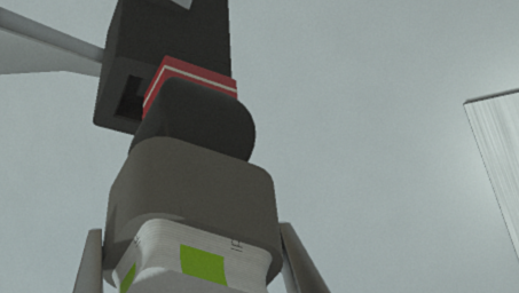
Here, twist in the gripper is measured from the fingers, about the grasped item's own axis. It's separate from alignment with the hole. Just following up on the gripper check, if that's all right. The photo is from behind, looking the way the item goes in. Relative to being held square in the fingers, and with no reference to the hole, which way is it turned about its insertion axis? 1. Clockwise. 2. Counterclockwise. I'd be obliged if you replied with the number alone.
1

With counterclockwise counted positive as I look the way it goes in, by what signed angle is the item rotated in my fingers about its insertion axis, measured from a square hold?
-21°

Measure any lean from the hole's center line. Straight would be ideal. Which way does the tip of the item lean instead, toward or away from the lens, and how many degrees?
Away from the lens, 3°

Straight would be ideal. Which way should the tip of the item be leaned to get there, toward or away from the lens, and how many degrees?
Toward the lens, 3°

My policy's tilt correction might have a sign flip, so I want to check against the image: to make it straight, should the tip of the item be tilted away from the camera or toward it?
The tip should be tilted toward the camera.

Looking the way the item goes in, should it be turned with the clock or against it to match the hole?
Against it

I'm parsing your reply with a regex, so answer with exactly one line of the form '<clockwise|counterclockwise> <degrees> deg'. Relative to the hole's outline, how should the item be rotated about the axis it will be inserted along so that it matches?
counterclockwise 5 deg

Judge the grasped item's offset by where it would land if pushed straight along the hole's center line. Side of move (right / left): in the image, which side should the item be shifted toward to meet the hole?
Left

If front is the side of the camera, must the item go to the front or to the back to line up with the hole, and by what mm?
To the back, 8.5 mm.

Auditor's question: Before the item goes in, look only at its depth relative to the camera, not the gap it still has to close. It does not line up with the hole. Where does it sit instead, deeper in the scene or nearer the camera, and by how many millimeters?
Nearer the camera, 8.5 mm
